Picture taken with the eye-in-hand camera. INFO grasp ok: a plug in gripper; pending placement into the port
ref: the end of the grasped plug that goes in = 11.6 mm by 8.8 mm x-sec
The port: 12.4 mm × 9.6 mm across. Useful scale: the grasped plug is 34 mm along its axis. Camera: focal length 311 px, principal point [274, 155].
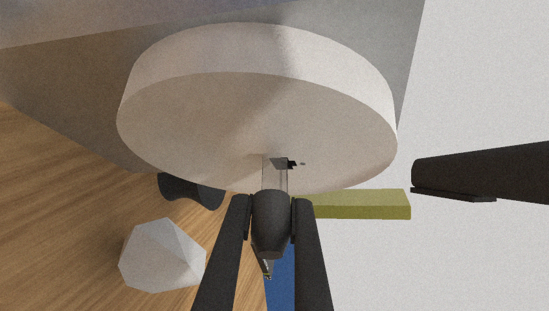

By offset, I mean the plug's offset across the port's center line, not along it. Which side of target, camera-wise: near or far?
Near.

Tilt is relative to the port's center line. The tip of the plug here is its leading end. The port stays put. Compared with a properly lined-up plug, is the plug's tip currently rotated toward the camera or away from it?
The tip is rotated 9° away from the camera.

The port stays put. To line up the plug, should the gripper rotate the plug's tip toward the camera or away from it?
Rotate the tip 9° toward the camera.

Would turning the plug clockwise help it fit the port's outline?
No.

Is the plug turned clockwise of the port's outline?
Yes.

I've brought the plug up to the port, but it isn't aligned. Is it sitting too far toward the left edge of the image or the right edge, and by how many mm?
The left edge, 4 mm

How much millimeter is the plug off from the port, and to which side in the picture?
4 mm to the left

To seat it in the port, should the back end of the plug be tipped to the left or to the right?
left
